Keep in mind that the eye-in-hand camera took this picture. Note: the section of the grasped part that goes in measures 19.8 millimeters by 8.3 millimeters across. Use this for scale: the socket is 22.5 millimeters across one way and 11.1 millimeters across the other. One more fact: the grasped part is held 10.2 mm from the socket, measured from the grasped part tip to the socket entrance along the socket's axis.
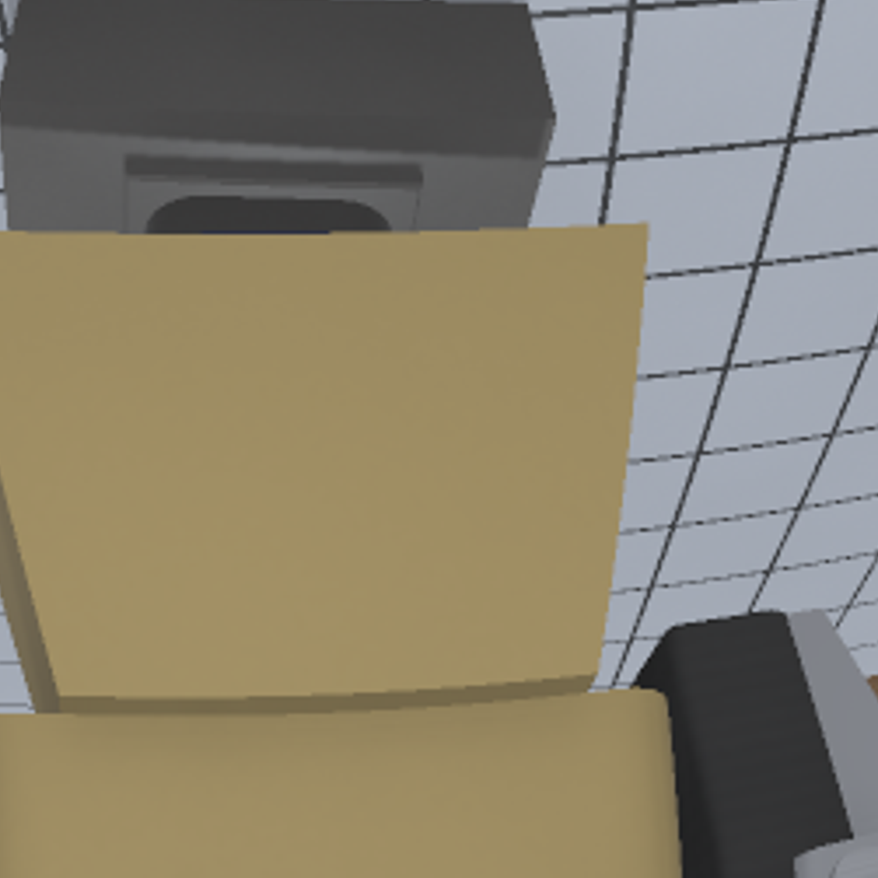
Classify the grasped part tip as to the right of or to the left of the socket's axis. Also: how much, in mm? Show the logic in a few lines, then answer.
Tip at (274, 267), socket at (268, 239)
Gap along the axis ≈ 10.2 mm
Pushed straight in, it lands at (273, 178)
Its miss has a component of 5.0 px right
Scale that way ≈ 11.34 px/mm
Offset = 5.0 / 11.34 = 0.4 mm
Answer: 0.4 mm right
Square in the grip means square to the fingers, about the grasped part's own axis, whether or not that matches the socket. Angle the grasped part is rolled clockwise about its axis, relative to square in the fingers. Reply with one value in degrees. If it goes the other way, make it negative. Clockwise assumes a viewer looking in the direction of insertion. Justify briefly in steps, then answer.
Across its tip, its midline runs from (159, 267) to (387, 265)
Square in the fingers, that would run from (159, 267) to (387, 265)
So it's rolled about 0°
Answer: 0
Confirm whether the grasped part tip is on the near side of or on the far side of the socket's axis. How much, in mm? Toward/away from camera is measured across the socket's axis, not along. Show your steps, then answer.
Tip at (274, 267), socket at (268, 239)
Gap along the axis ≈ 10.2 mm
Pushed straight in, it lands at (273, 178)
Its miss has a component of 61.3 px to the near side
Scale that way ≈ 7.73 px/mm
Offset = 61.3 / 7.73 = 7.9 mm
Answer: 7.9 mm to the near side
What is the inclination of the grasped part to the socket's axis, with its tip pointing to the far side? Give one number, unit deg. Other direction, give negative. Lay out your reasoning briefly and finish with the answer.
If it were straight, the grasped part would be seen about 49° from end-on
It's seen about 45° from end-on
Its rear end leans 49 - 45 = 4° to the near side, so its tip points to the far side
Answer: 4
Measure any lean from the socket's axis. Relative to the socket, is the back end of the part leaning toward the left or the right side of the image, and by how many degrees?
Toward the right side, 3 degrees
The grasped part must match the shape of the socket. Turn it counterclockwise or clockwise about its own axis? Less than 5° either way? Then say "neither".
neither
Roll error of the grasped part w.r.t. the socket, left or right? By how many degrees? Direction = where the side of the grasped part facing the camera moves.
0°
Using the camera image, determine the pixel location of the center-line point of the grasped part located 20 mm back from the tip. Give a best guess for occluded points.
(291, 464)
